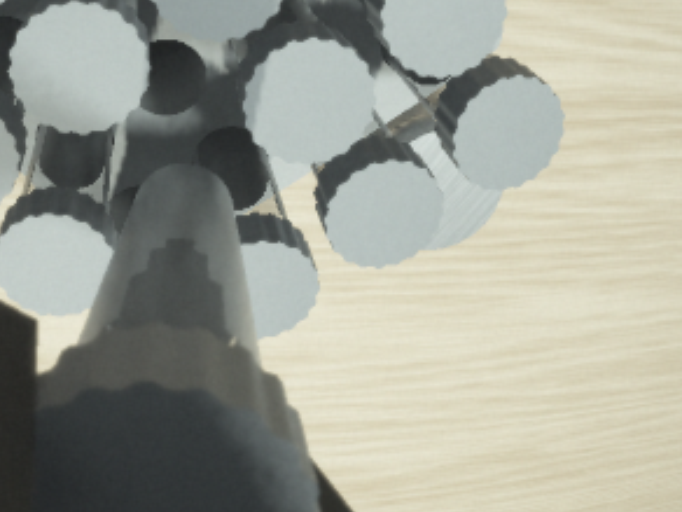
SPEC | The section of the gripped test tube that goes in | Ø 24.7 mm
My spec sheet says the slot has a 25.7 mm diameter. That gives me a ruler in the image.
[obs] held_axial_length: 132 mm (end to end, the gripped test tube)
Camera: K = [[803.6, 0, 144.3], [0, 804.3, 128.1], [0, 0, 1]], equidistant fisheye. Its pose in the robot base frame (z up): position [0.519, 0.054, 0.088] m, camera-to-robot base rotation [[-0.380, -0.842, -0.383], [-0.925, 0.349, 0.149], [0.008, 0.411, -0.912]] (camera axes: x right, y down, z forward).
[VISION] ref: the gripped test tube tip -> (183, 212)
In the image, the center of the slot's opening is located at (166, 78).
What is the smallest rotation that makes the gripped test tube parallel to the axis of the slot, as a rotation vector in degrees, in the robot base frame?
[-3, -18, 0]
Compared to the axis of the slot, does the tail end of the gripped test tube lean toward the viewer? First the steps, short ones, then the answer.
If it were straight, the gripped test tube would be seen about 30° from end-on
It's seen about 13° from end-on
Its tail end leans 30 - 13 = 17° toward the viewer, so its leading end points away from the viewer
Answer: yes
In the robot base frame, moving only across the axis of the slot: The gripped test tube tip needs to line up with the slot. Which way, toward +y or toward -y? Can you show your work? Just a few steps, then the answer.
Move to the right ≈ -1.1 mm, along [-0.28, -0.96, 0.00]
Move away from the viewer ≈ -10.3 mm, along [-0.96, 0.28, 0.00]
y: -1.1 × -0.96 + -10.3 × 0.28 = -1.8 mm
Answer: -y
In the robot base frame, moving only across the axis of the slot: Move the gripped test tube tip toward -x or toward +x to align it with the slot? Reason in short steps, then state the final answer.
Move to the right ≈ -1.1 mm, along [-0.28, -0.96, 0.00]
Move away from the viewer ≈ -10.3 mm, along [-0.96, 0.28, 0.00]
x: -1.1 × -0.28 + -10.3 × -0.96 = 10.2 mm
Answer: +x
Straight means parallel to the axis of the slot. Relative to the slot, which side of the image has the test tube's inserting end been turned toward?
Right
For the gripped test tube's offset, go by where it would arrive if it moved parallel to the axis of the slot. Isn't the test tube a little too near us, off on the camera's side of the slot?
No
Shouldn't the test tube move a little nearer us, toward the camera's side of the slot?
Yes
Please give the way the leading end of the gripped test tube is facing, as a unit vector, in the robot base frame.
[-0.31, 0.04, -0.95]
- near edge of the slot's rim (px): (162, 39)
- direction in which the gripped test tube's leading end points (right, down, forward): [0.07, -0.12, 0.99]
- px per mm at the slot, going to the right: 3.2
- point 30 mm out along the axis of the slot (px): (169, 115)
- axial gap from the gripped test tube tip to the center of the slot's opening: 66.0 mm
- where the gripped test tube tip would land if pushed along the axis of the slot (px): (172, 107)
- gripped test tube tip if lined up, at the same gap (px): (175, 175)
